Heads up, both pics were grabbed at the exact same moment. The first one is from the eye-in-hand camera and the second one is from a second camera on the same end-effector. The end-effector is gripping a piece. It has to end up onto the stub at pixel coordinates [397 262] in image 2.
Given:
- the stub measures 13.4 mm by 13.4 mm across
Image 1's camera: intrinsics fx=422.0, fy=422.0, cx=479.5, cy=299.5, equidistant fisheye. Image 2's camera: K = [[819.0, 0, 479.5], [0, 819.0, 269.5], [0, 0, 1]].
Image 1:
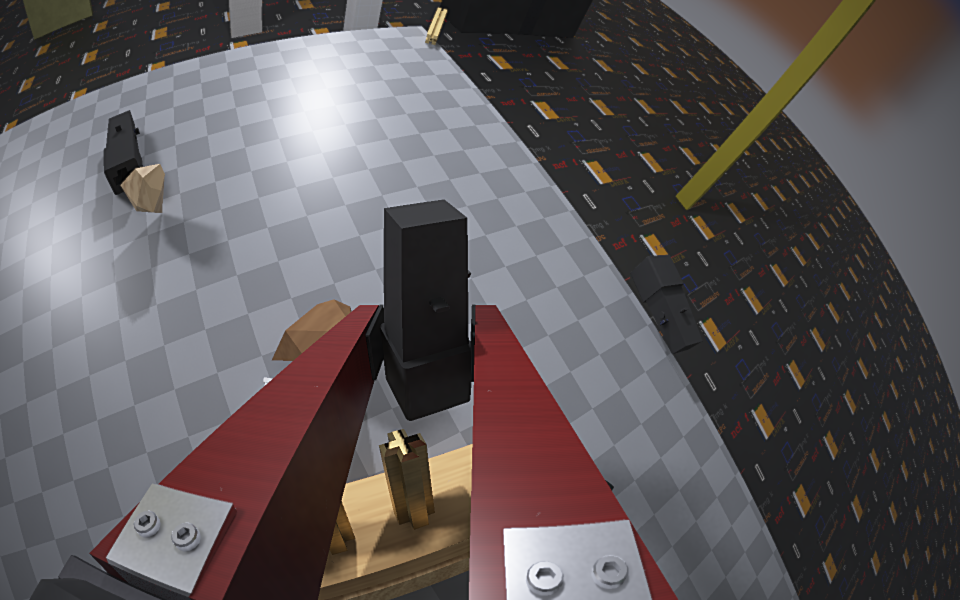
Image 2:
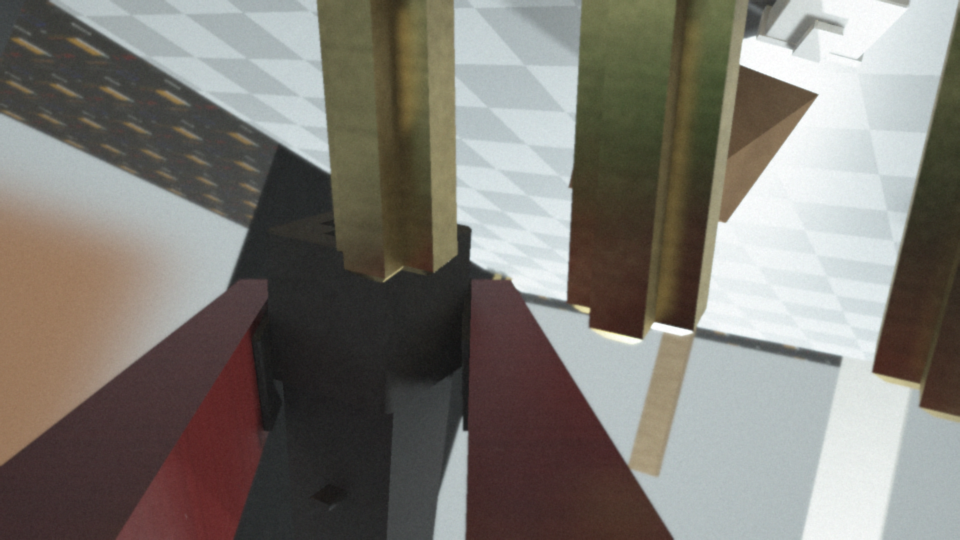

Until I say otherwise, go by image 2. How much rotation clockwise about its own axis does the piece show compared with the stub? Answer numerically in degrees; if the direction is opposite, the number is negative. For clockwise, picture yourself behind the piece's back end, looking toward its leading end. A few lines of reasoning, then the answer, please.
Across its leading end, its midline runs from (312, 215) to (438, 241)
Matched to the stub, that would run from (311, 215) to (439, 241)
So it's rolled about 1° counterclockwise
Answer: -1
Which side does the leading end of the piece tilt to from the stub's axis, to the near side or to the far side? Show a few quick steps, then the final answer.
Leading end at (372, 227)
50 mm back along its center line: (365, 525)
If it were straight, that would be at (389, 498)
The difference has a component of 27.7 px to the near side
At about 4.13 px/mm, that's 27.7 / 4.13 = 6.7 mm
Its back end leans asin(6.7 / 50) = 8° that way, so its leading end points to the far side
Answer: far side
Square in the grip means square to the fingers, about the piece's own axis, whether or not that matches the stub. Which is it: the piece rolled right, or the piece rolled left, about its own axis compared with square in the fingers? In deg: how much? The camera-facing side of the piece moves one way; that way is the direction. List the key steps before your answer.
Across its leading end, its midline runs from (312, 215) to (438, 241)
Square in the fingers, that would run from (296, 223) to (448, 232)
So it's rolled about 28° left
Answer: 28° left
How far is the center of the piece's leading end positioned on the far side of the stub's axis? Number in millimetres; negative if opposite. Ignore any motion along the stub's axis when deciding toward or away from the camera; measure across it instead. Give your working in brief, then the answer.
Image 2: leading end at (372, 227), stub at (397, 262)
Image 1: leading end at (426, 388), stub at (402, 441)
Let g be the gap along the axis, d the offset away from image 2's camera, and s the offset to the right in image 2
s ≈ -2.9 mm
In image 2 it looks -5.2 mm out along the axis: 0.91 g - 0.42 d - 0.01 s = -5.2
In image 1 it looks 16.0 mm out along the axis: 0.72 g + 0.64 d + 0.26 s = 16.0
Solving: g = 4.2 mm, d = 21.5 mm
Answer: 21.5
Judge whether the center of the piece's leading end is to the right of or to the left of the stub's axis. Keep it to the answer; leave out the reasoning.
left
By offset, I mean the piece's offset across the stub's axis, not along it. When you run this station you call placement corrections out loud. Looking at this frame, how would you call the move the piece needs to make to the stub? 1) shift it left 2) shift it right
2
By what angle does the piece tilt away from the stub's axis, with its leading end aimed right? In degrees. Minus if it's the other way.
5
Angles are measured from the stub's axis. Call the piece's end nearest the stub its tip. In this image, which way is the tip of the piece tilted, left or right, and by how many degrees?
Right, 5 degrees
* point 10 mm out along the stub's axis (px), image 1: (398, 416)
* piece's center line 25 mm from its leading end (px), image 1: (425, 328)
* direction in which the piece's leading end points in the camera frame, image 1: [-0.06, 0.83, 0.55]
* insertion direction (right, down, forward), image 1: [0.00, 0.90, 0.43]
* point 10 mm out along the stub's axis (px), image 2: (400, 335)
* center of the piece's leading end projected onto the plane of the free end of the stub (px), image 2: (371, 201)
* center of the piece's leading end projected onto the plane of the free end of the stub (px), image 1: (427, 398)
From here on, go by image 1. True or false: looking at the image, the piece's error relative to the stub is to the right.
True
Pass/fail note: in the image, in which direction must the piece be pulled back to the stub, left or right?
Left
